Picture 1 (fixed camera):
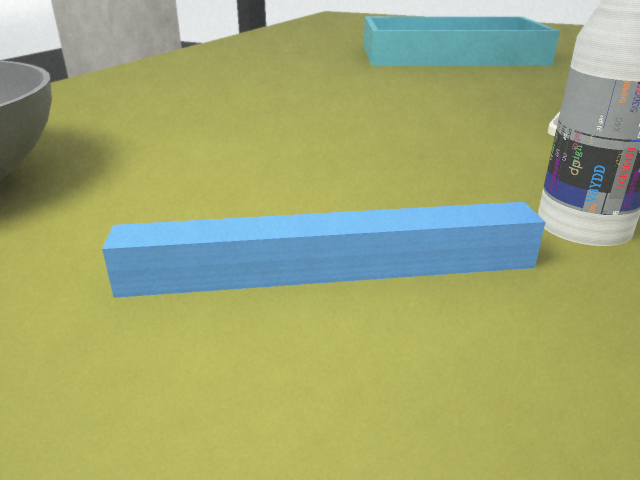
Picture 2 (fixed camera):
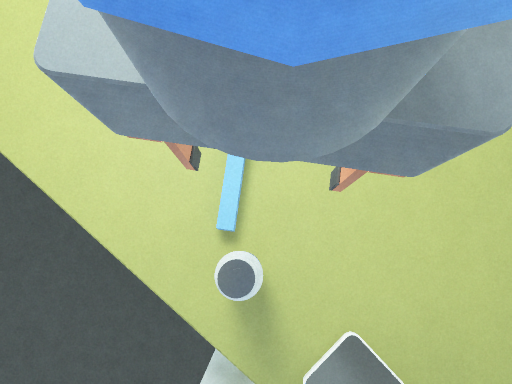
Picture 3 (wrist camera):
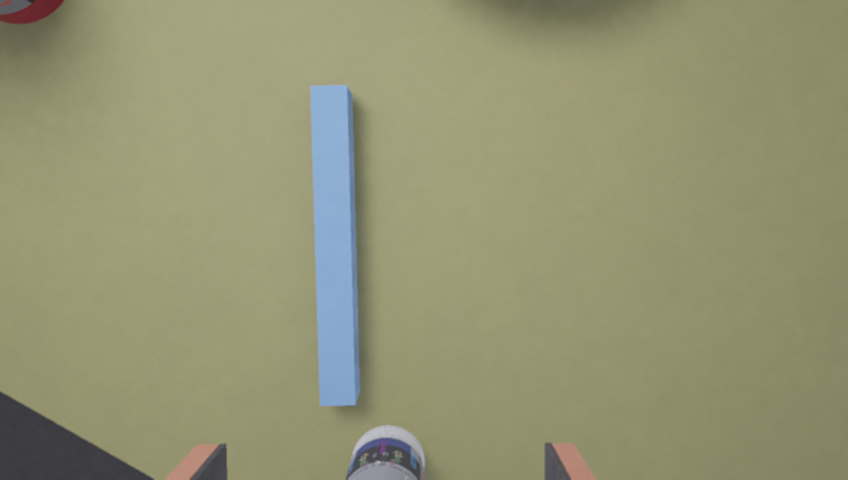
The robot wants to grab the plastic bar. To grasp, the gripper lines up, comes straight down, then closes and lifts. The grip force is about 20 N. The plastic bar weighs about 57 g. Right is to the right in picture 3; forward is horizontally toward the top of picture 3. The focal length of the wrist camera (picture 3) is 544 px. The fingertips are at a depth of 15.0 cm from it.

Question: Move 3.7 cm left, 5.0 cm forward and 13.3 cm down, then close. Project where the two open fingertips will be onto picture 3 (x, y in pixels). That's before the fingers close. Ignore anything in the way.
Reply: (245, 246) and (415, 246)

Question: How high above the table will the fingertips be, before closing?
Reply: 2.2 cm

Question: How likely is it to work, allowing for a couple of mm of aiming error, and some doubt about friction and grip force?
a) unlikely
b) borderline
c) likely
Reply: b
